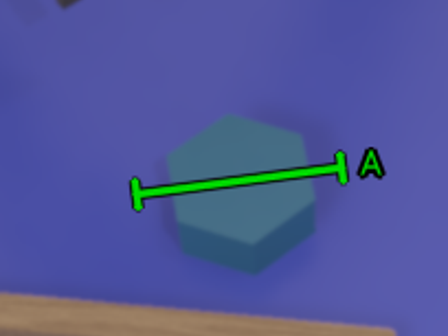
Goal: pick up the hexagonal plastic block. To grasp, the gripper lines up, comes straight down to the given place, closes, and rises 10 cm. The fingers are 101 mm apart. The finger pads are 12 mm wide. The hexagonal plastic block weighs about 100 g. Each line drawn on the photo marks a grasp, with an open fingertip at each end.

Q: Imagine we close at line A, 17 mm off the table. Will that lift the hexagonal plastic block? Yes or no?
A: Yes
